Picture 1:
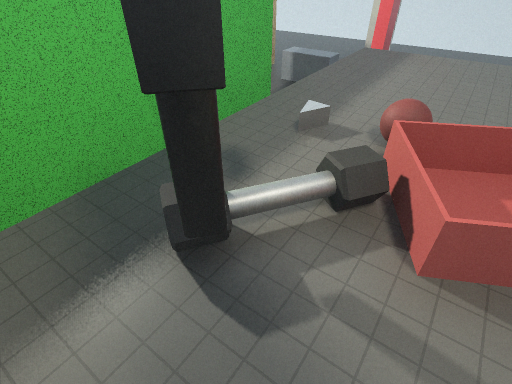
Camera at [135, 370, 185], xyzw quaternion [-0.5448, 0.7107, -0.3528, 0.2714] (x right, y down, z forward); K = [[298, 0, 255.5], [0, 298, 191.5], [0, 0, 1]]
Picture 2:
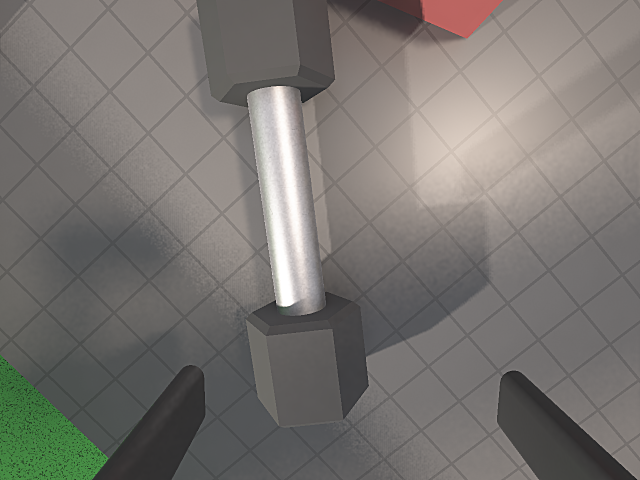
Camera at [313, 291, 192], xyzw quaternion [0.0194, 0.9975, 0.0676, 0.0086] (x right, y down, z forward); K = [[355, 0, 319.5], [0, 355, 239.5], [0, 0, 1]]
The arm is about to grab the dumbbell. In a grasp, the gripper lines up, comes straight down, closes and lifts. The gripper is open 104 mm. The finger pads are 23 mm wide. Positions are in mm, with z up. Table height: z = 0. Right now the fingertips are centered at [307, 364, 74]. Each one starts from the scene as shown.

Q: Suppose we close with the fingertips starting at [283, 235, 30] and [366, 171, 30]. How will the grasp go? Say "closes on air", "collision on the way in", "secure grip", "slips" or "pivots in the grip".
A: collision on the way in

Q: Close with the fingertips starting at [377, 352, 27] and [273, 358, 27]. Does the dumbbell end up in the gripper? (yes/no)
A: no

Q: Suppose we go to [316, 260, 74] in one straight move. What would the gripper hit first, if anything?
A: Nothing
